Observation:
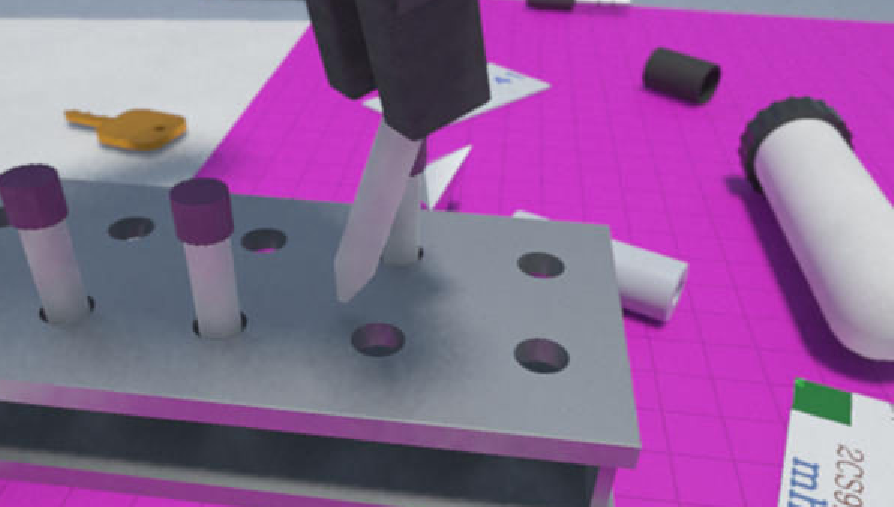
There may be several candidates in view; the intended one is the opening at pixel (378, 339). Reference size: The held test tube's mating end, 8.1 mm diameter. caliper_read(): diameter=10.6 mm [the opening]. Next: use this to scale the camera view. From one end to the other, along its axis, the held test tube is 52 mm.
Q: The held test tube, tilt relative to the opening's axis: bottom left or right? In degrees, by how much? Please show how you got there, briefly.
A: Bottom at [343, 300]
30 mm back along its center line: [392, 158]
If it were straight, that would be at [338, 161]
The difference has a component of 54.1 px right
At about 5.59 px/mm, that's 54.1 / 5.59 = 9.7 mm
Its upper end leans asin(9.7 / 30) = 19° that way, so its bottom points left
Final answer: left, 19°
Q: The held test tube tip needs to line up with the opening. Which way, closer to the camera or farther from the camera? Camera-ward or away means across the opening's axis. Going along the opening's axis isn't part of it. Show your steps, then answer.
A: Bottom at [343, 300], opening at [378, 339]
Gap along the axis ≈ 2.9 mm
Pushed straight in, it lands at [343, 311]
Its miss has a component of 28.2 px farther from the camera
Scale that way ≈ 3.13 px/mm
Offset = 28.2 / 3.13 = 9.0 mm
Final answer: closer
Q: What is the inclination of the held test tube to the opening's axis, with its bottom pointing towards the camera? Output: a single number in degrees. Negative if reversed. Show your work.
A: If it were straight, the held test tube would be seen about 54° from end-on
It's seen about 66° from end-on
Its upper end leans 66 - 54 = 12° farther from the camera, so its bottom points closer to the camera
Final answer: 12
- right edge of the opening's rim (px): [405, 338]
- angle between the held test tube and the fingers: 36°
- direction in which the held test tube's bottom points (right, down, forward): [-0.33, 0.85, 0.40]
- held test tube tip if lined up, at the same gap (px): [378, 327]
